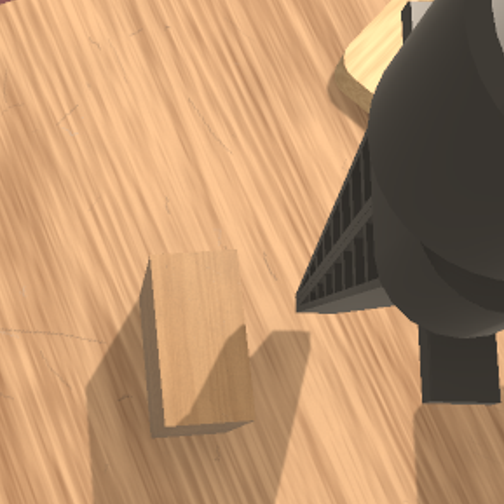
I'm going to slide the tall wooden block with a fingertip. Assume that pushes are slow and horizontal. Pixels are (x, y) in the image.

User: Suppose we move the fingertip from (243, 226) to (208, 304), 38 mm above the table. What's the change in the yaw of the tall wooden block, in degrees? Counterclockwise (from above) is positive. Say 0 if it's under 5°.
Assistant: 0
